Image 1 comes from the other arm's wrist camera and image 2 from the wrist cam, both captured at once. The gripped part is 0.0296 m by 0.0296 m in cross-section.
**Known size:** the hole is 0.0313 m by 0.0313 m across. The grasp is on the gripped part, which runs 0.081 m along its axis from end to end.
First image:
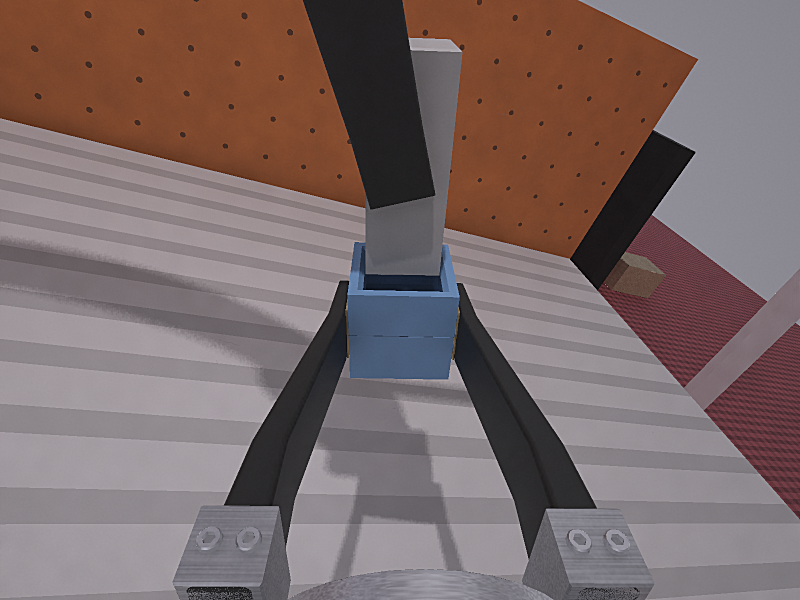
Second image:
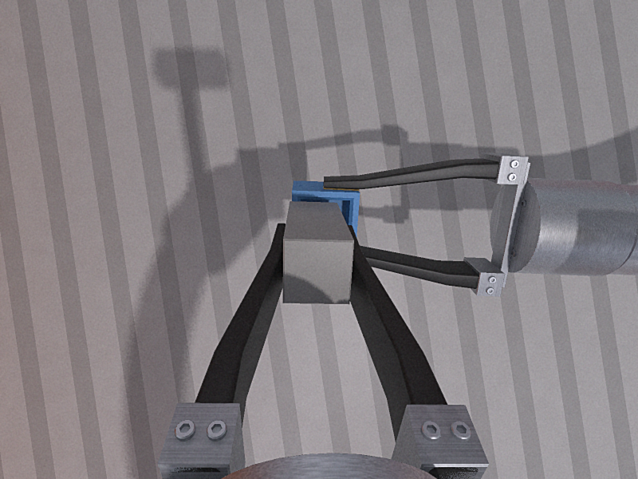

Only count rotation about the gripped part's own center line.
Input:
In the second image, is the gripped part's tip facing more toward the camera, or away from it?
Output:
Away
